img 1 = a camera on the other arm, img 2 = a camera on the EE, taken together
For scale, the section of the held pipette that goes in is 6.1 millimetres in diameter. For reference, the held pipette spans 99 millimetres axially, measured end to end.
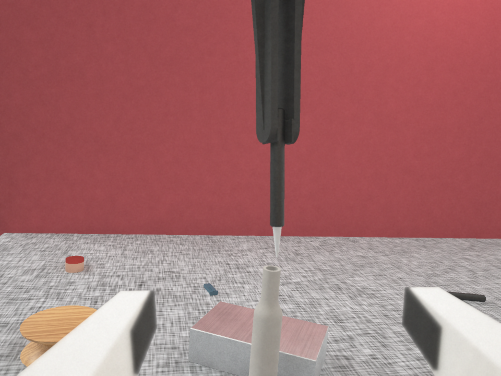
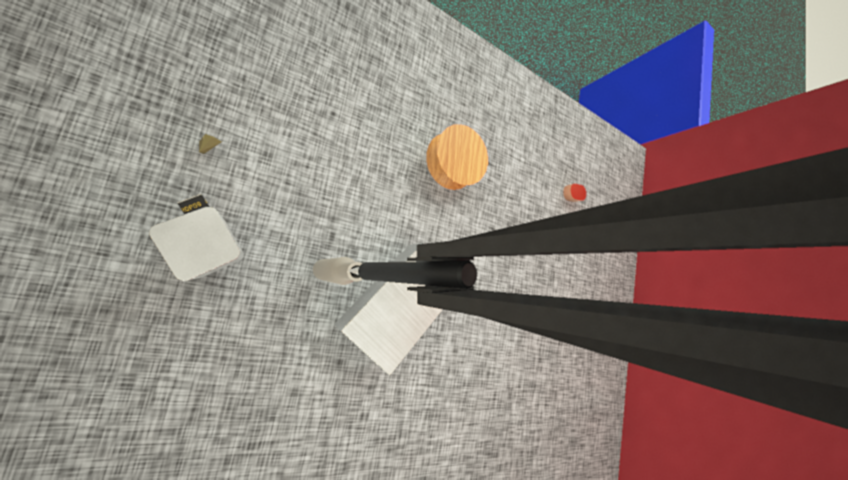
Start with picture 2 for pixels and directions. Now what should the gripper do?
Swing the held pipette's back end 9 degrees left, pivoting on its tip. Shift the held pipette 6.9 mm right and 0.9 mm down in the image. Then guide it straight in.
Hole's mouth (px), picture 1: (272, 268)
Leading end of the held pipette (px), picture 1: (276, 257)
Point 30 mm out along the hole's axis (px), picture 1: (275, 225)
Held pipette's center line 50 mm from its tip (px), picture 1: (277, 182)
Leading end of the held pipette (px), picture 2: (350, 270)
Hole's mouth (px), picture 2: (356, 271)
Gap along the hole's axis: 10.2 mm
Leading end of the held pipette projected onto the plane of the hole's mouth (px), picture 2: (345, 270)
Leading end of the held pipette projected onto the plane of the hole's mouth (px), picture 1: (275, 272)
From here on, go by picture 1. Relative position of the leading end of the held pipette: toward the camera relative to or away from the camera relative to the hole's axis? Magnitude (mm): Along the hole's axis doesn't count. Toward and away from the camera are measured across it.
Toward, 6.4 mm
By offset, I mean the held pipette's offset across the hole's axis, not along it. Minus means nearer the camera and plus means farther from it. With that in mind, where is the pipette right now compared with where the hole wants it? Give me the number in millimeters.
-6.4 mm
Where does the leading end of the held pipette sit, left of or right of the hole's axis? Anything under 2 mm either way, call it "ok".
Right
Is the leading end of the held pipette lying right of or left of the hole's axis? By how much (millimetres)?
Right, 2.7 mm
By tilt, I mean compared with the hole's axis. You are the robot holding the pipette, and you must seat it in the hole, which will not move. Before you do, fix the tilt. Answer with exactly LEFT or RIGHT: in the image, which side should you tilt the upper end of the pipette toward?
RIGHT
